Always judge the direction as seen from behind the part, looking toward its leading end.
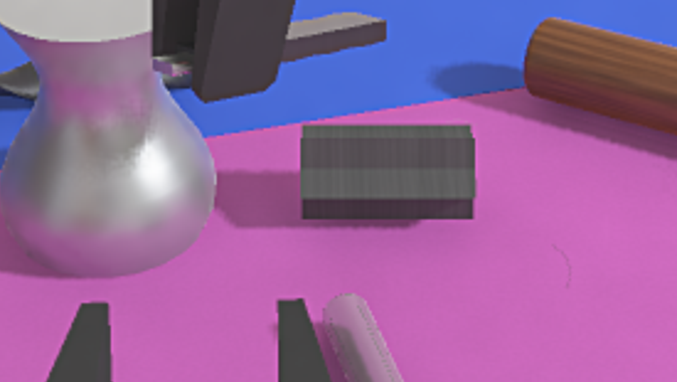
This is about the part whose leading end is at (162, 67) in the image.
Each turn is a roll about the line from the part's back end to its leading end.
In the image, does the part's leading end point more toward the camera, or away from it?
Toward
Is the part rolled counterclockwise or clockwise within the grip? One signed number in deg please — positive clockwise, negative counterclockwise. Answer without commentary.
12.9
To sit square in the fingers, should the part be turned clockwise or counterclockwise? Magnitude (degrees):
Counterclockwise, 12.9 deg
